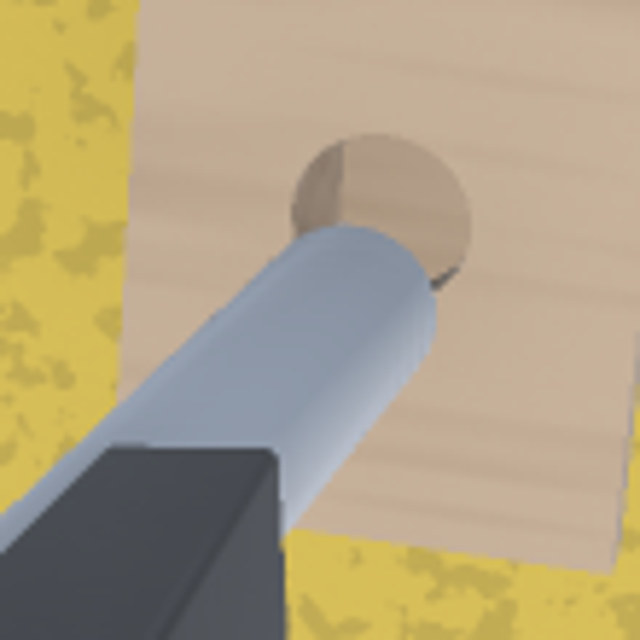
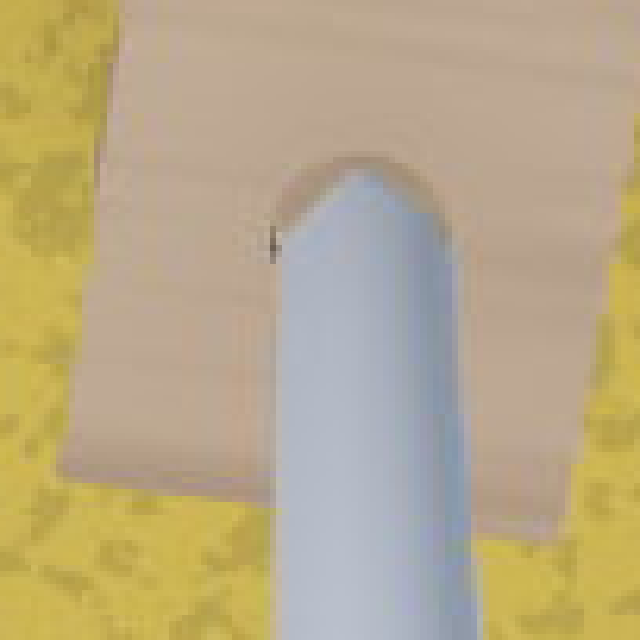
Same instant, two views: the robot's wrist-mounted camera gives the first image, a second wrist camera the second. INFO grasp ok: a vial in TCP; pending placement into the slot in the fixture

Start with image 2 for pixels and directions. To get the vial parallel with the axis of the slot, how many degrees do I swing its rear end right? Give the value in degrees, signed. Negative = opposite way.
0
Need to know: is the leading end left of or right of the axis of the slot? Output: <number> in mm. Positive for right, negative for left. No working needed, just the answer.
0.2
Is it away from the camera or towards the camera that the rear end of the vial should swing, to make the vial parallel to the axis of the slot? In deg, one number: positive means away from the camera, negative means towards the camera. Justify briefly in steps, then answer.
Leading end at [360, 189]
30 mm back along its center line: [370, 486]
If it were straight, that would be at [371, 432]
The difference has a component of 55.4 px away from the camera
At about 17.36 px/mm, that's 55.4 / 17.36 = 3.2 mm
Its rear end leans asin(3.2 / 30) = 6° that way, so its leading end points towards the camera
=> -6
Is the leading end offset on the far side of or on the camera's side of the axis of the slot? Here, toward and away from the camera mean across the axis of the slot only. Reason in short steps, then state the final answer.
Image 2: leading end at [360, 189], slot at [359, 237]
Image 1: leading end at [383, 273], slot at [381, 220]
Let g be the gap along the axis, d the offset away from image 2's camera, and s the offset to the right in image 2
s ≈ 0.2 mm
In image 2 it looks -2.8 mm out along the axis: 0.43 g + 0.9 d = -2.8
In image 1 it looks 2.6 mm out along the axis: 0.39 g - 0.74 d + 0.56 s = 2.6
Solving: g = 0.2 mm, d = -3.2 mm
=> camera's side
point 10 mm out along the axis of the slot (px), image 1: [344, 276]
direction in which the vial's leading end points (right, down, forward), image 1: [0.02, -0.26, 0.97]
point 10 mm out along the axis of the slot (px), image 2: [362, 313]
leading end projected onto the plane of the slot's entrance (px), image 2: [360, 187]
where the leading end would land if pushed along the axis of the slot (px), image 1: [384, 271]
